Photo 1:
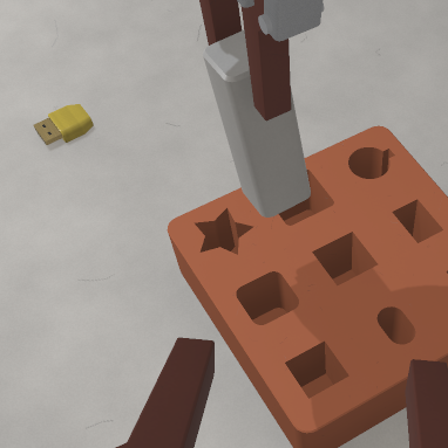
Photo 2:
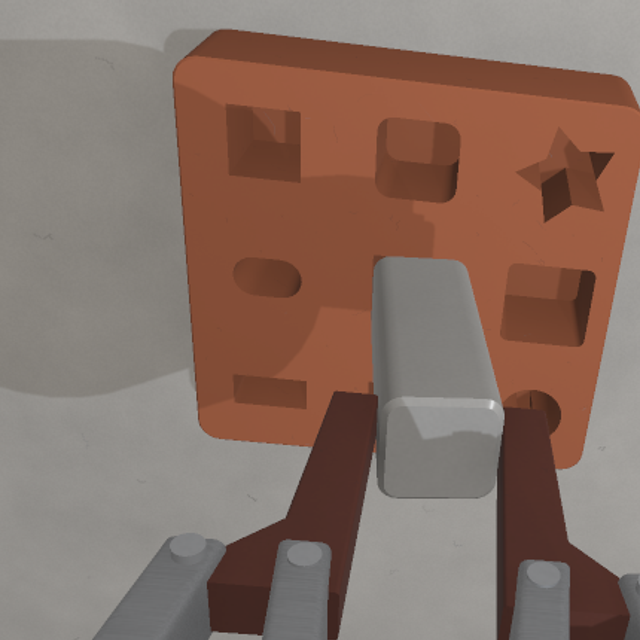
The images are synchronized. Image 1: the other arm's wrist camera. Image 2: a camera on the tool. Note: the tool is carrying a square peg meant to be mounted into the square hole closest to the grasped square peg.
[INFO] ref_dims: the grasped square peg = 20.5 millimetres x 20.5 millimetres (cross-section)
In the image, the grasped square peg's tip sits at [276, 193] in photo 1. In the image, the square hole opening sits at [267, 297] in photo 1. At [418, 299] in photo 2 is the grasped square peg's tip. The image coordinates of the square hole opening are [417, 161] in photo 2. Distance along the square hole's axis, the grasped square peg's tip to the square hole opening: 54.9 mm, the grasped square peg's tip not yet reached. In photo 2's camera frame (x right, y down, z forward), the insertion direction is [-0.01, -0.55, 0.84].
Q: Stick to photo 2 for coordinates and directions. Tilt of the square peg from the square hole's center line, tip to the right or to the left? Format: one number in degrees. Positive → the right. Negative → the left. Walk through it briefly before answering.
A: Tip at [418, 299]
50 mm back along its center line: [436, 421]
If it were straight, that would be at [398, 428]
The difference has a component of 35.1 px to the right
At about 5.69 px/mm, that's 35.1 / 5.69 = 6.2 mm
Its rear end leans asin(6.2 / 50) = 7° that way, so its tip points to the left
Answer: -7
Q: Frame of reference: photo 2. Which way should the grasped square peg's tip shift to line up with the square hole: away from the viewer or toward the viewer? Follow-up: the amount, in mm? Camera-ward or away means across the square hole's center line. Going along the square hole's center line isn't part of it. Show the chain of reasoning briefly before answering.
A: Photo 2: tip at [418, 299], square hole at [417, 161]
Photo 1: tip at [276, 193], square hole at [267, 297]
Let g be the gap along the axis, d the offset away from photo 2's camera, and s the offset to the right in photo 2
s ≈ 6.2 mm
In photo 2 it looks 28.8 mm out along the axis: 0.33 g + 0.94 d - 0.03 s = 28.8
In photo 1 it looks 37.2 mm out along the axis: 0.54 g + 0.24 d + 0.81 s = 37.2
Solving: g = 54.4 mm, d = 11.8 mm
Answer: 11.8 mm toward
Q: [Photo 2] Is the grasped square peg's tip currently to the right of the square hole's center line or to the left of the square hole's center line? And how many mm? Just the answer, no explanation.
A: 6.2 mm right
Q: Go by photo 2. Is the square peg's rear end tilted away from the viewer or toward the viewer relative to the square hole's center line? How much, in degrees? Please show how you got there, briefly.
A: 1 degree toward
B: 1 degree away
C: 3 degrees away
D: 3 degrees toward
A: Tip at [418, 299]
50 mm back along its center line: [436, 421]
If it were straight, that would be at [398, 428]
The difference has a component of 12.8 px toward the viewer
At about 4.66 px/mm, that's 12.8 / 4.66 = 2.7 mm
Its rear end leans asin(2.7 / 50) = 3° that way, so its tip points away from the viewer
Answer: D
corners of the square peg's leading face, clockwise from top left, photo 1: [243, 189], [286, 168], [310, 196], [267, 219]
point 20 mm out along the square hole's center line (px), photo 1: [263, 271]
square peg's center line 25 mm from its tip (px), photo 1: [264, 140]
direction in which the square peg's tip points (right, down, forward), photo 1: [0.07, 0.54, 0.84]
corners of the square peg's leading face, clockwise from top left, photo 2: [378, 258], [463, 262], [456, 337], [375, 334]
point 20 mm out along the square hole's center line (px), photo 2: [411, 188]
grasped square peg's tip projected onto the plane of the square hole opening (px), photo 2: [433, 206]
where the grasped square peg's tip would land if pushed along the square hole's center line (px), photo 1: [286, 276]
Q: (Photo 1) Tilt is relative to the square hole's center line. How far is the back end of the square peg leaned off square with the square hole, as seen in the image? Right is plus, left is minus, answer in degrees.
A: -5°
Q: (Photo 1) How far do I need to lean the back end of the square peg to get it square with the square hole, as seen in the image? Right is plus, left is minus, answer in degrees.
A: 5°
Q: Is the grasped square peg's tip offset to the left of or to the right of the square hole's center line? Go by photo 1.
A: right
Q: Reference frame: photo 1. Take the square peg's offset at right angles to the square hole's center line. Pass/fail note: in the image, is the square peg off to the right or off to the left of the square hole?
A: Off to the right
